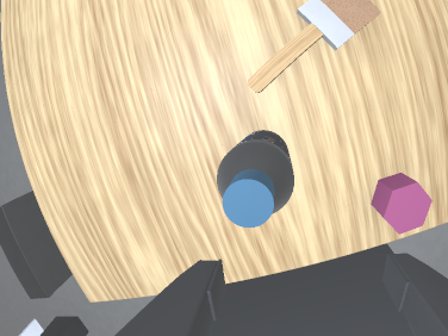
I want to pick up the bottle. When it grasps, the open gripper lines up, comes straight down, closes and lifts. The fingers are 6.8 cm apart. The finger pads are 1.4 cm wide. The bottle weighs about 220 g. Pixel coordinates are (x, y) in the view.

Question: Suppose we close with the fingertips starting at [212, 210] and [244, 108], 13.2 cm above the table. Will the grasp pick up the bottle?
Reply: No
